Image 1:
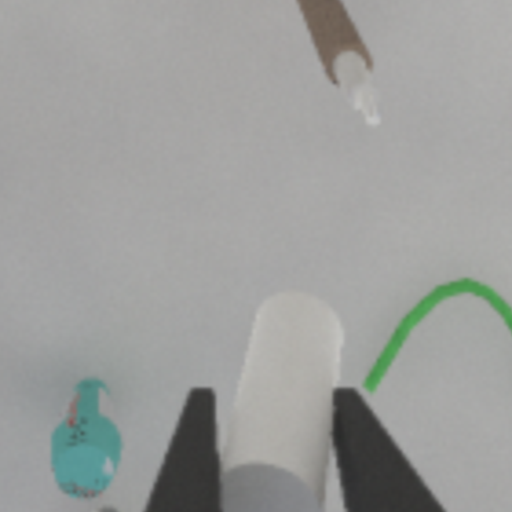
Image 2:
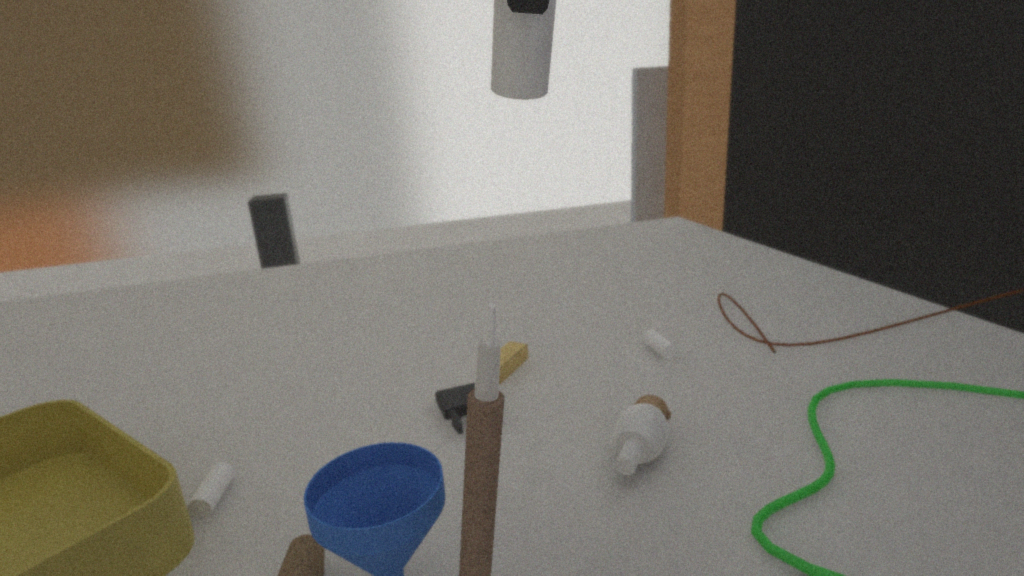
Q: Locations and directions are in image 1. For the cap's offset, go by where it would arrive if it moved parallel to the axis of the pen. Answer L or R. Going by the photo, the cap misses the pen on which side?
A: L
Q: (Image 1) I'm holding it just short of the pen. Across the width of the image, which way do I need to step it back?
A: To the right.
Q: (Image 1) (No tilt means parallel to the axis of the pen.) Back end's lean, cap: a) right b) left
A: b
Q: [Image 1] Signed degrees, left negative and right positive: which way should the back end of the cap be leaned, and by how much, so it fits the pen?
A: +13°
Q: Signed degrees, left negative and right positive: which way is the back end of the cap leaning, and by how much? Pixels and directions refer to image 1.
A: -13°
